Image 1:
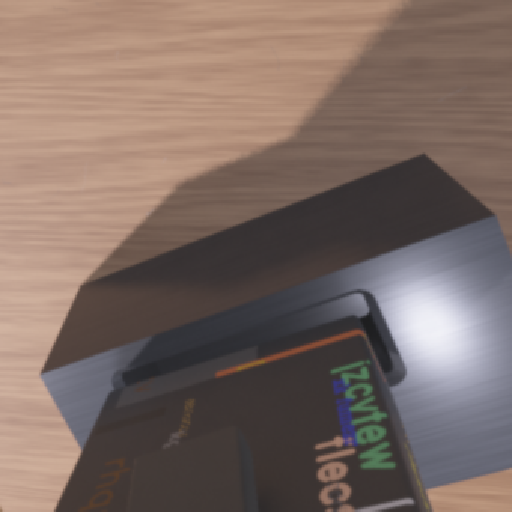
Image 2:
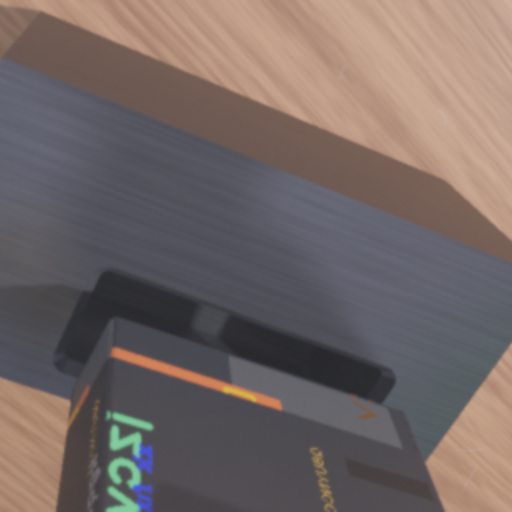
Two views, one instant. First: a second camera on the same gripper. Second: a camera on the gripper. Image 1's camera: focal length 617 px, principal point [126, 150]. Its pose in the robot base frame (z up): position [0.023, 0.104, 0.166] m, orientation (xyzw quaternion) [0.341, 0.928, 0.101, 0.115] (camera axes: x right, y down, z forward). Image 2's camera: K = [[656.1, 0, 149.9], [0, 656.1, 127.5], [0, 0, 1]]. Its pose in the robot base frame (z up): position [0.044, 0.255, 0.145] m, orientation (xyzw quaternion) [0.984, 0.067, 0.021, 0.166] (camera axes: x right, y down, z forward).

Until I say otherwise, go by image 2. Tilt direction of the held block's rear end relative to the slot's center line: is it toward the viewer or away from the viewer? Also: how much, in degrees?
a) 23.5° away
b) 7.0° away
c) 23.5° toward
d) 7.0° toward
b
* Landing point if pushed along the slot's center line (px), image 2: [235, 377]

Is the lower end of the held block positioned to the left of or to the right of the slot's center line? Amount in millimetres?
1.4 mm right

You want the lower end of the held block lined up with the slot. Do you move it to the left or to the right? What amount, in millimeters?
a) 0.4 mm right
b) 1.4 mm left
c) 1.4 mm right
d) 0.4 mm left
b

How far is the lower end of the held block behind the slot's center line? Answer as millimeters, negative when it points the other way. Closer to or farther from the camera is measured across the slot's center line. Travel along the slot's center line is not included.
2.0

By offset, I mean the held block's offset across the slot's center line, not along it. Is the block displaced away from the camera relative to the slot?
Yes
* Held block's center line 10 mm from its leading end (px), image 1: [240, 423]
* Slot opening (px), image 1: [253, 377]
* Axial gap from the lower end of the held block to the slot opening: 6.4 mm

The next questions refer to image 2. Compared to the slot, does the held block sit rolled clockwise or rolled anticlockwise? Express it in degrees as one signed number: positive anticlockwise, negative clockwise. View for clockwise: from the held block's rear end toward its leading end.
0.0
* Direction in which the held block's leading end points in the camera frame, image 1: [0.23, -0.16, 0.96]
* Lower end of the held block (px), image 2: [240, 402]
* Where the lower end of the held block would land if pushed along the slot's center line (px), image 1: [242, 377]
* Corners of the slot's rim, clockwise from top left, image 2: [102, 274], [388, 377], [336, 456], [61, 363]
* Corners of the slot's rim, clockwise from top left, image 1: [117, 378], [364, 295], [398, 375], [155, 449]
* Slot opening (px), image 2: [226, 370]
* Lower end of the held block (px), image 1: [243, 395]
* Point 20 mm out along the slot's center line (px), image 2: [242, 457]

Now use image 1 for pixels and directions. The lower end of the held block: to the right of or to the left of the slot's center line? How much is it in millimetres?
2.4 mm left
